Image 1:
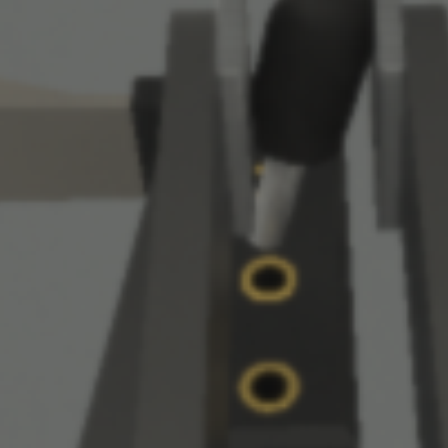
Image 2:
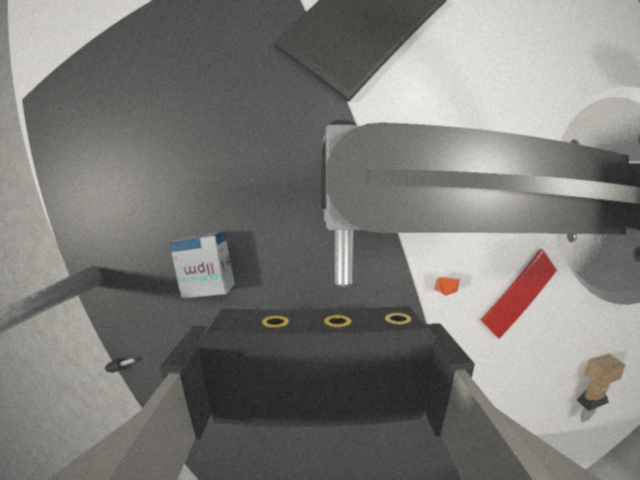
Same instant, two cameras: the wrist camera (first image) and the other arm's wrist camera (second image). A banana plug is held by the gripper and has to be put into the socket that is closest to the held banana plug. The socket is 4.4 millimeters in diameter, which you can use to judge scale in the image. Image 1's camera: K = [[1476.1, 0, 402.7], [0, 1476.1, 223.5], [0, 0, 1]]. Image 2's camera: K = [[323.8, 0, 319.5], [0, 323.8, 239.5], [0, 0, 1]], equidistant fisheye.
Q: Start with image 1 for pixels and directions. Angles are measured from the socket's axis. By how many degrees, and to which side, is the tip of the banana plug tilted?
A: 12° to the left

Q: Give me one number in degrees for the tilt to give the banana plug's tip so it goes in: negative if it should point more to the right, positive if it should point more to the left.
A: -12°

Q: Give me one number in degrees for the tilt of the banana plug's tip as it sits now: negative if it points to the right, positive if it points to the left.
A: +12°

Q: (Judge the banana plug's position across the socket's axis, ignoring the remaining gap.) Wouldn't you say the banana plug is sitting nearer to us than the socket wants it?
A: Yes

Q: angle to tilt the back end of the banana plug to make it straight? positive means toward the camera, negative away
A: -2°
